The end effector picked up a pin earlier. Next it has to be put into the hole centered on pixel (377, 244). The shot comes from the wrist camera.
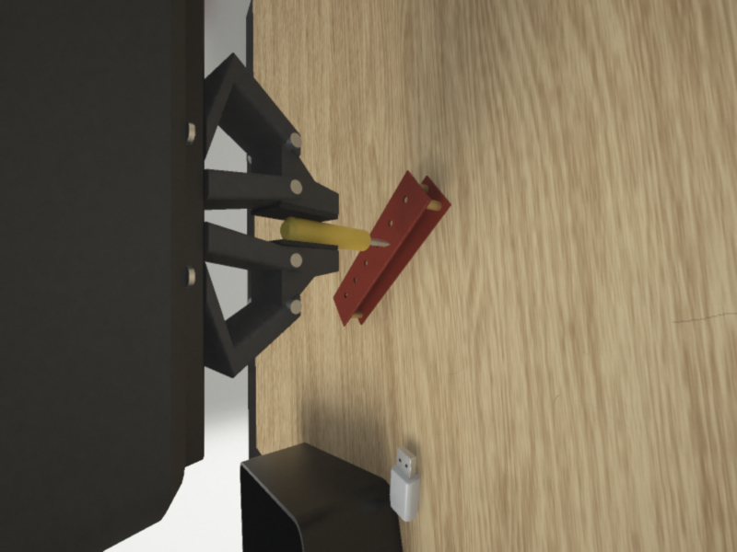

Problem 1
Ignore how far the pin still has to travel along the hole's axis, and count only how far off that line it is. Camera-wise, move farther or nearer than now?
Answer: Farther
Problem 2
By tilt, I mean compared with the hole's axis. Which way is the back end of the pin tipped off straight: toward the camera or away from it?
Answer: The back end is tipped toward the camera.
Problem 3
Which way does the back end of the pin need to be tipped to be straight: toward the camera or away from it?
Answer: The back end needs to be tipped away from the camera.
